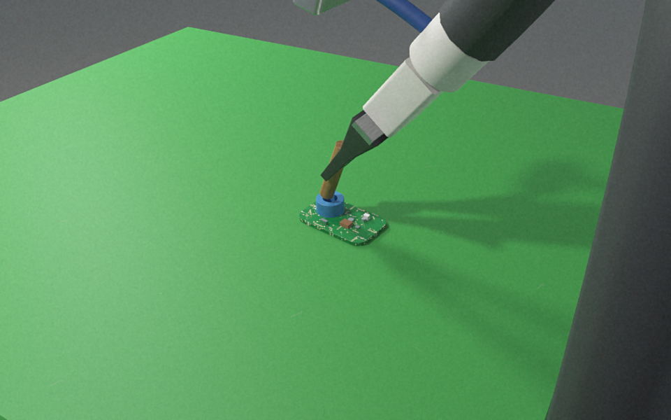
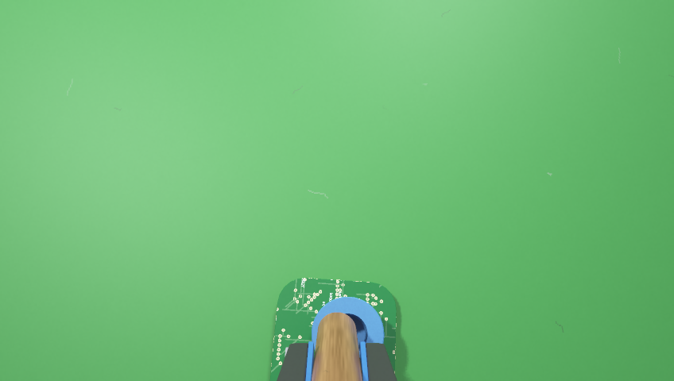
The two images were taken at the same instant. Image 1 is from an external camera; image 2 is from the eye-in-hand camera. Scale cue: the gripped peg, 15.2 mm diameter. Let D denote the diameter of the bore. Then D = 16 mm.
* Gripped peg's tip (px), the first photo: (326, 193)
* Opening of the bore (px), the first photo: (330, 198)
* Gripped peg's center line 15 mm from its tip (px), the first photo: (330, 183)
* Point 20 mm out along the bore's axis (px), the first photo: (329, 181)
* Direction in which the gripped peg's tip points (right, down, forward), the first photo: [-0.25, 0.68, 0.69]
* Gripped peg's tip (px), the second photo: (336, 331)
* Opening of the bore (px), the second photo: (347, 333)
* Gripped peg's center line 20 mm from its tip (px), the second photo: (336, 350)
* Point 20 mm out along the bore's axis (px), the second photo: (349, 333)
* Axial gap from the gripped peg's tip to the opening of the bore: 7.2 mm
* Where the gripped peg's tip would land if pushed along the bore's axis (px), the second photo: (336, 331)
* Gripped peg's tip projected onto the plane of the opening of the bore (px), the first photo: (326, 199)
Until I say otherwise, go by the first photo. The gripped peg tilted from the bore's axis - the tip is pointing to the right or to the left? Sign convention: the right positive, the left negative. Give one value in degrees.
-15
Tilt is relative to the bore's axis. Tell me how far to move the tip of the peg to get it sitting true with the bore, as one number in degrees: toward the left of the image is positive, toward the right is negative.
-15°
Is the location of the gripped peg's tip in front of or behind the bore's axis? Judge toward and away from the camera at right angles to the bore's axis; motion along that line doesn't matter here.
In front
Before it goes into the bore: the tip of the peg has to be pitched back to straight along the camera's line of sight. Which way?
Toward the lens
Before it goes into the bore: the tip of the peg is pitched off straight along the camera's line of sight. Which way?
Away from the lens
